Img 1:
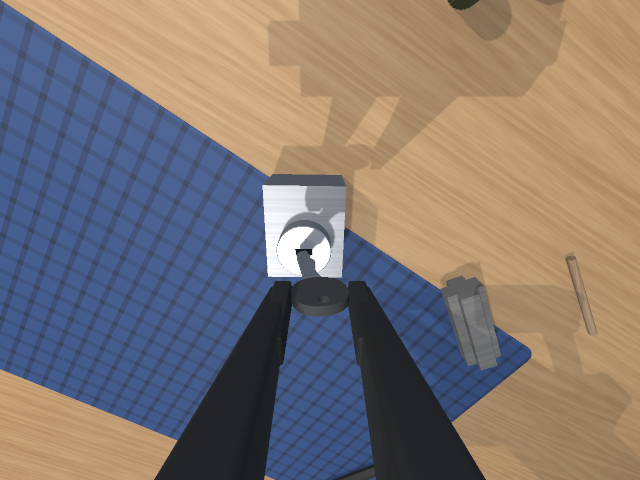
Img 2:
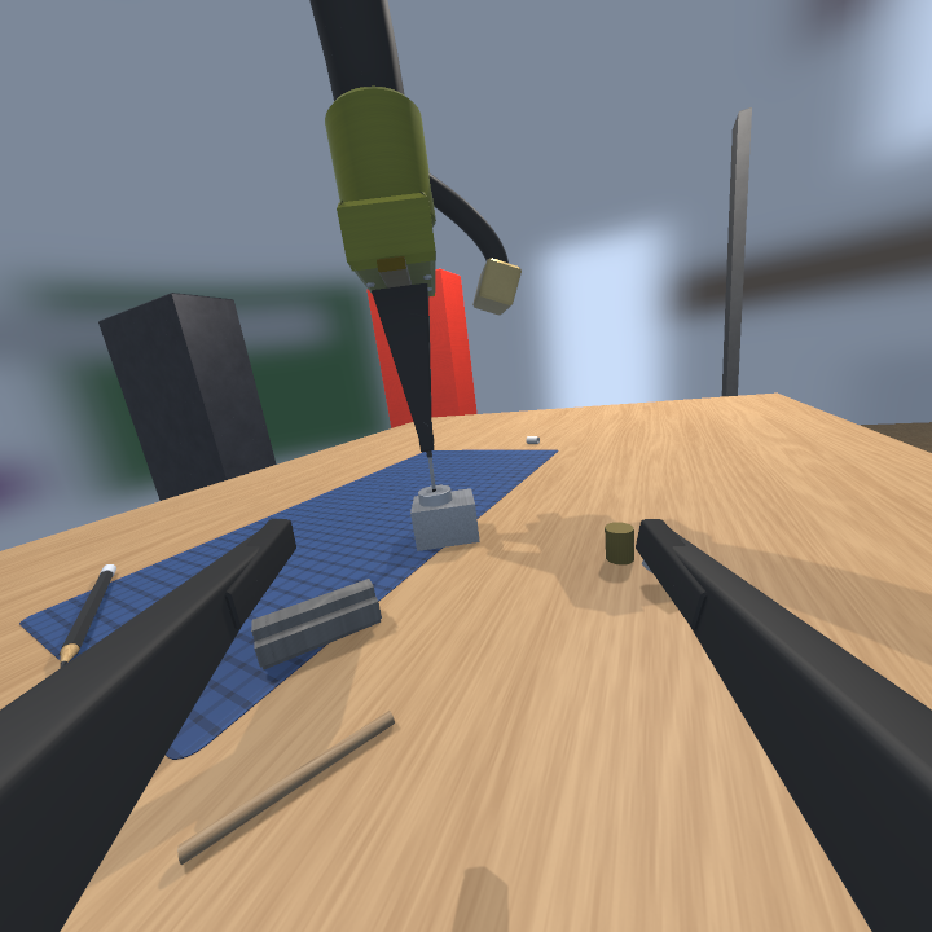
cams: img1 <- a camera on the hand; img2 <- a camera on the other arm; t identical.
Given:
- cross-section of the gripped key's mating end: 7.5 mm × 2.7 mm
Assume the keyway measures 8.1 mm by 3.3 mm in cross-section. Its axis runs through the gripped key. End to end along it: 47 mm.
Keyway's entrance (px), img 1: (303, 252)
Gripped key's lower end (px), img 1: (303, 253)
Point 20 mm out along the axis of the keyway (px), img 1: (301, 272)
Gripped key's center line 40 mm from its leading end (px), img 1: (321, 298)
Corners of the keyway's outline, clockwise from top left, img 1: (295, 248), (312, 248), (312, 255), (295, 255)
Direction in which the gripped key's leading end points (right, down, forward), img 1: [-0.20, -0.34, 0.92]
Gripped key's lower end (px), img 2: (433, 488)
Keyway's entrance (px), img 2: (434, 490)
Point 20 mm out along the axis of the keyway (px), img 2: (430, 465)
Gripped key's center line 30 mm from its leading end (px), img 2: (429, 453)
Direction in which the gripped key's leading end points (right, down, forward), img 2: [0.07, 0.90, 0.43]
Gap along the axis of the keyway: 1.4 mm
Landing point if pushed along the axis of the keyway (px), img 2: (434, 490)
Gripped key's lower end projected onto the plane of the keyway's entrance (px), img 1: (303, 252)
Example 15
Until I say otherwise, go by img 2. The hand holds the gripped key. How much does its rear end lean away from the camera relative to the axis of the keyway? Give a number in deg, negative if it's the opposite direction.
-12
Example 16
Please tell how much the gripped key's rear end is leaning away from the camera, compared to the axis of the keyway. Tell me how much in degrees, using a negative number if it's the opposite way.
-12
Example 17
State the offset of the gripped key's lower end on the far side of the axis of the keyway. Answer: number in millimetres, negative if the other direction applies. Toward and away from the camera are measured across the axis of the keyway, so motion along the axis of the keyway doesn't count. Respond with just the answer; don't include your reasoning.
0.0
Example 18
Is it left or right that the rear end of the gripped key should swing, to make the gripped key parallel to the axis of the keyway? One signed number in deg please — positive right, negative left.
-1
